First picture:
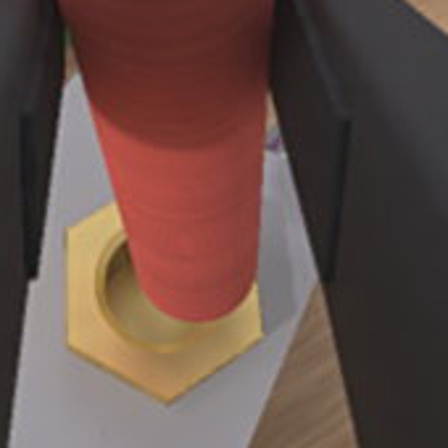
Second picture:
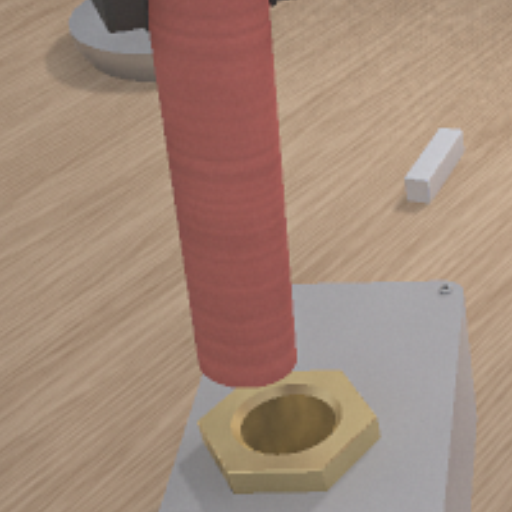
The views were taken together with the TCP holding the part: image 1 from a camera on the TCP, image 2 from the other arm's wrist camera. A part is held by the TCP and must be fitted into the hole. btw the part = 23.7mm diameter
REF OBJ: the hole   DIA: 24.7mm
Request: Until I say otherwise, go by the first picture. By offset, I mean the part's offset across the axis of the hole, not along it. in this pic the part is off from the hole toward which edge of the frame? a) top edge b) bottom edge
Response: b
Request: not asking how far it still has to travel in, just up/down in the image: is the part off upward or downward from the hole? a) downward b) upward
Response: a
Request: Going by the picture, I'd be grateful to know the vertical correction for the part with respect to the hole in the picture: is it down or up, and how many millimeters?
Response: Up, 1.0 mm
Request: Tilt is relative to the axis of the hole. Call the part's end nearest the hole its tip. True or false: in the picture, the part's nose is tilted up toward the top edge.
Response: False
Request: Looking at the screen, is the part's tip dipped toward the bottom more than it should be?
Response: Yes
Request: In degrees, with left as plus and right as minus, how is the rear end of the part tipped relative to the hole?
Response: +7°
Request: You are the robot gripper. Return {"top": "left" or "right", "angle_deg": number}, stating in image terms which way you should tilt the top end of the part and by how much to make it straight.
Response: {"top": "right", "angle_deg": 7}
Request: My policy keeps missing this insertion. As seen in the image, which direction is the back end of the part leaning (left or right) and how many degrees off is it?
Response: Left, 7 degrees
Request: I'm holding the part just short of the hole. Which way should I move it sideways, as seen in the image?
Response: Left.
